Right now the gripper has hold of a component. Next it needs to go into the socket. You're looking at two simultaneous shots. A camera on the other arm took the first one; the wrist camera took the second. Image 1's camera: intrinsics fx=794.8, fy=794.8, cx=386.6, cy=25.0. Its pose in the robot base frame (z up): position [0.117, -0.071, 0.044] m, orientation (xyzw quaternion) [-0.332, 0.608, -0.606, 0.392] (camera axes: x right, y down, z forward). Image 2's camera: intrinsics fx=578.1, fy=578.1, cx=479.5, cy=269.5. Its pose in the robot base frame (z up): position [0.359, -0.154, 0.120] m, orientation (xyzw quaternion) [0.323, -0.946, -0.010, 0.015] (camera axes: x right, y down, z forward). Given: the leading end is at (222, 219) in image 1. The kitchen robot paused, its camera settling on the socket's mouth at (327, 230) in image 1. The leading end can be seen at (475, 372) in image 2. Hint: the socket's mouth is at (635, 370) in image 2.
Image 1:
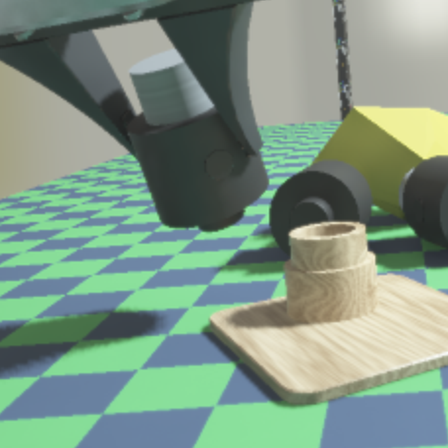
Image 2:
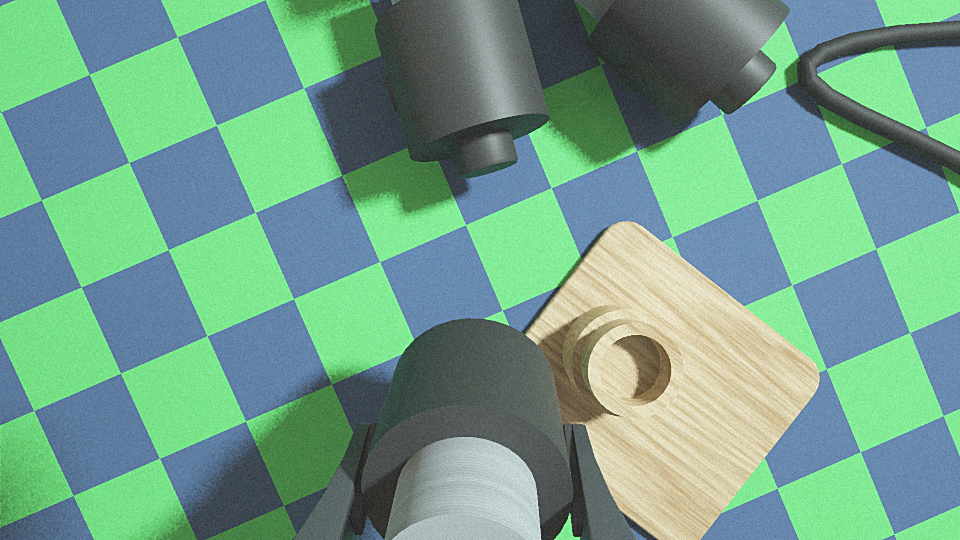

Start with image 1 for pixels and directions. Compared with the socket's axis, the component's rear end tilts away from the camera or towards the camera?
Towards
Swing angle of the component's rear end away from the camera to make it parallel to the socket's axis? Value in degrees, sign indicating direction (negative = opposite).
15
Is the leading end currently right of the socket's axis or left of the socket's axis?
Left
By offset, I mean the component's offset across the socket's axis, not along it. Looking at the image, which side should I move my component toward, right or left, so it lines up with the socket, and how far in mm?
Right, 29 mm
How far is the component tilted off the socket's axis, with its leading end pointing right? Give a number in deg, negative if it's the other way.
13
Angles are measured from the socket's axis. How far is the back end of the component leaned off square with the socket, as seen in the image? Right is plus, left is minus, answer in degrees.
-13°
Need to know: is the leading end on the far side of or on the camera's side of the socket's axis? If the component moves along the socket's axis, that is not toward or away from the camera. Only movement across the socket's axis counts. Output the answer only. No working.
Far side
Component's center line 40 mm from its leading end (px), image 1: (178, 91)
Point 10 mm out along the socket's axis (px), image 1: (325, 192)
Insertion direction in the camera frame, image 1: [0.07, 1.00, -0.04]
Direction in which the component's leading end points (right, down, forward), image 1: [0.25, 0.94, 0.24]
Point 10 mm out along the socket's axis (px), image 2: (650, 380)
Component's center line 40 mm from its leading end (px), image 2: (464, 521)
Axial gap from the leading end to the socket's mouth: 2 mm
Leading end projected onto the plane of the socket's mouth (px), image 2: (474, 370)
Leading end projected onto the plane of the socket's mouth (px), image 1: (222, 227)
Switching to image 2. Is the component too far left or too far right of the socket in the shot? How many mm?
Left, 34 mm
